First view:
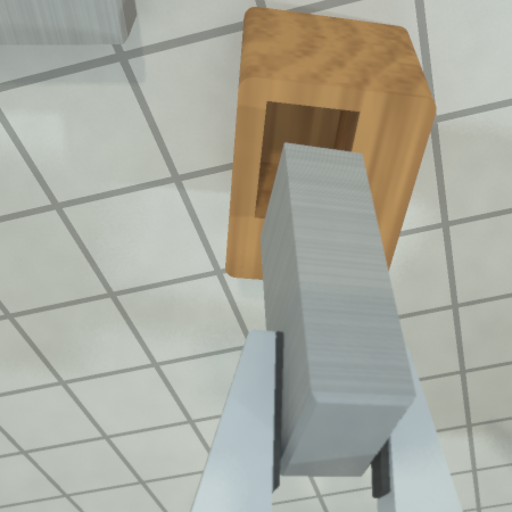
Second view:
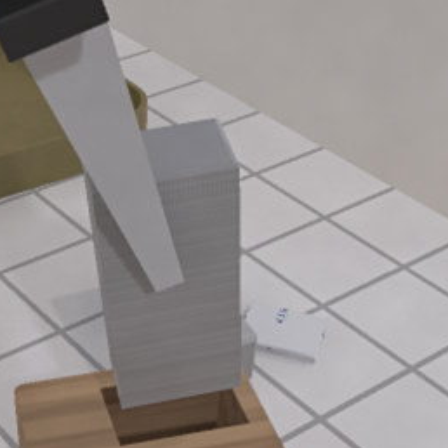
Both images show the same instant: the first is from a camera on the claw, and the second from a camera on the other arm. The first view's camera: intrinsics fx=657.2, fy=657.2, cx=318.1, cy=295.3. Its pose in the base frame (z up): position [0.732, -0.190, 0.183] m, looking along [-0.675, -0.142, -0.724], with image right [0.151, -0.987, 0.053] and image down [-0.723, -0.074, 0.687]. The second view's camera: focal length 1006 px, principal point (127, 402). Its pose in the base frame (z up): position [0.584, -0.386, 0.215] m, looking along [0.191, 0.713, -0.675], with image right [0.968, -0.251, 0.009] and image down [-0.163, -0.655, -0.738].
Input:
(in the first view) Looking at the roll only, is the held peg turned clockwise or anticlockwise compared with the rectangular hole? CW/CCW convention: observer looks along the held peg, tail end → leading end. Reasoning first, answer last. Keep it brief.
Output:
Across its leading end, its midline runs from (276, 190) to (338, 197)
Matched to the rectangular hole, that would run from (275, 192) to (339, 195)
So it's rolled about 5° clockwise
Final answer: Clockwise
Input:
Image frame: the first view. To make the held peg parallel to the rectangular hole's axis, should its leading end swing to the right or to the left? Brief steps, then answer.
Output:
Leading end at (308, 194)
50 mm back along its center line: (331, 372)
If it were straight, that would be at (319, 352)
The difference has a component of 11.3 px to the right
At about 5.39 px/mm, that's 11.3 / 5.39 = 2.1 mm
Its tail end leans asin(2.1 / 50) = 2° that way, so its leading end points to the left
Final answer: Right
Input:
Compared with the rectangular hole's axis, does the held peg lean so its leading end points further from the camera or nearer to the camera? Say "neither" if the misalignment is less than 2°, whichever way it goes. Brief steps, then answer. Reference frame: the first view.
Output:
If it were straight, the held peg would be seen about 35° from end-on
It's seen about 42° from end-on
Its tail end leans 42 - 35 = 7° further from the camera, so its leading end points nearer to the camera
Final answer: Nearer
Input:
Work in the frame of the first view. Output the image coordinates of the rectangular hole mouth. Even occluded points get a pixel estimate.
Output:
(304, 167)
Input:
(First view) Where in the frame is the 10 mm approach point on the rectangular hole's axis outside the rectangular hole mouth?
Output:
(305, 190)
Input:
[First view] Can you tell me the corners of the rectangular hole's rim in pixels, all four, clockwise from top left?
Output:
(266, 100), (360, 111), (336, 225), (254, 217)
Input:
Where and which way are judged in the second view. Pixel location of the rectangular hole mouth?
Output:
(173, 405)
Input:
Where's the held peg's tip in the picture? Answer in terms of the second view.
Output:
(174, 375)
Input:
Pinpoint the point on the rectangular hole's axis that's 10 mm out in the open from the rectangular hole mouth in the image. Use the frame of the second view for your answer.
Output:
(174, 375)
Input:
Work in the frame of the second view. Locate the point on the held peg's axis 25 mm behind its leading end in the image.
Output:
(168, 299)
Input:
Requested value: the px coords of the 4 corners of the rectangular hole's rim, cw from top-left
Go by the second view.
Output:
(99, 388), (222, 368), (249, 423), (120, 446)
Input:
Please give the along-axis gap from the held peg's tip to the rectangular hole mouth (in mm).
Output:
10.8
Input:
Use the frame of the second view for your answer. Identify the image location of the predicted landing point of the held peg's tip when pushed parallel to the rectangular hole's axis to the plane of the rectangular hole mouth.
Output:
(172, 407)
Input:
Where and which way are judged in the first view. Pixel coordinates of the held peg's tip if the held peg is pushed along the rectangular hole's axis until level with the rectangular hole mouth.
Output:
(306, 169)
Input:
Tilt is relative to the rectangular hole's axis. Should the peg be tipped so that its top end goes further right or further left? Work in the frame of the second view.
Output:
right
